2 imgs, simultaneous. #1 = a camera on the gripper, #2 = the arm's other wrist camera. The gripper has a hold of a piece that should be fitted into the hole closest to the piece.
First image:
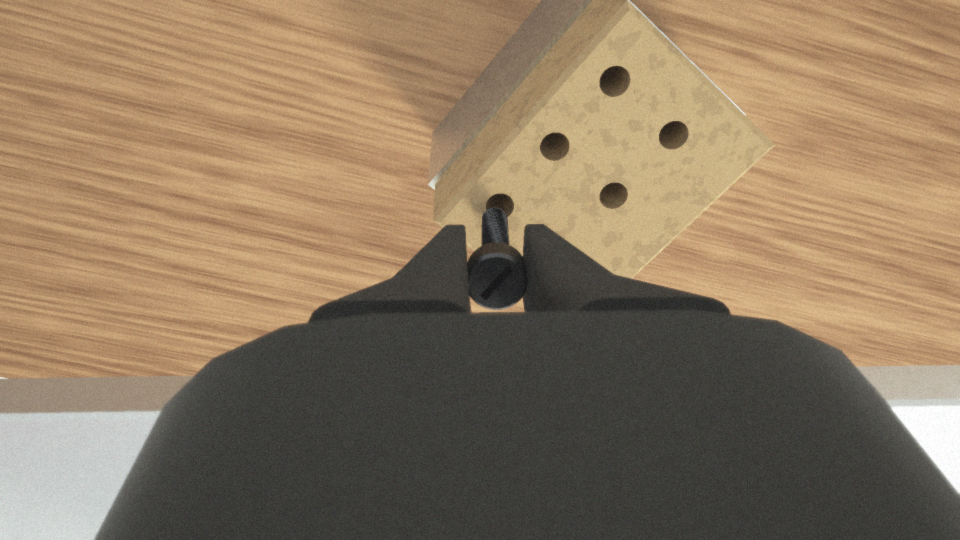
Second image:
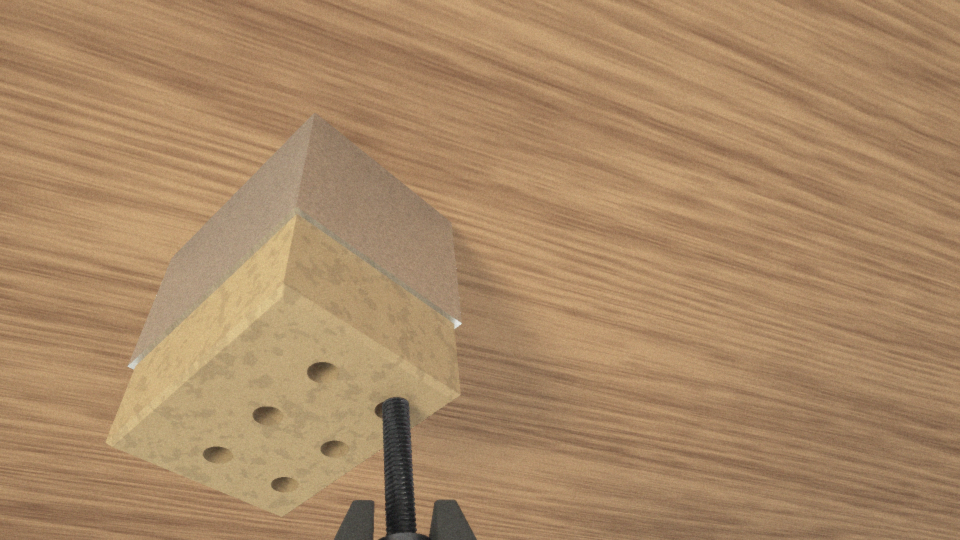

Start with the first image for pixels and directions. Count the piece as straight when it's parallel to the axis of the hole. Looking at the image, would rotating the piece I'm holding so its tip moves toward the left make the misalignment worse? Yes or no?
No

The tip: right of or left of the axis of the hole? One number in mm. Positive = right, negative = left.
-1.3

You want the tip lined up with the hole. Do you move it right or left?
Right

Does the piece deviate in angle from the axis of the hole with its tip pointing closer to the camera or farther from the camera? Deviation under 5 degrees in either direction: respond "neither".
Farther

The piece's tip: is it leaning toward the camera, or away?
away

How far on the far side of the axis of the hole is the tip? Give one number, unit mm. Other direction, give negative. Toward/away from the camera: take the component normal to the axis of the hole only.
2.3

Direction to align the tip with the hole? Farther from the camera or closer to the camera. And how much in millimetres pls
2.3 mm closer
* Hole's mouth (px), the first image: (499, 206)
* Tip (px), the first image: (494, 219)
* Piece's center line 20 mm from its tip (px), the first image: (495, 257)
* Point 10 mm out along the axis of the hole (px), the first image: (503, 229)
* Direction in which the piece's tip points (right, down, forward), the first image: [0.01, -0.38, 0.92]
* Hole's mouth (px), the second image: (389, 410)
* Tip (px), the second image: (395, 403)
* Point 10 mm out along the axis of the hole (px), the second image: (388, 456)
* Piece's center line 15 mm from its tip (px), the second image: (399, 481)
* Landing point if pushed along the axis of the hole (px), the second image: (395, 401)
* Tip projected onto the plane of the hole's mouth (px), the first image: (494, 218)
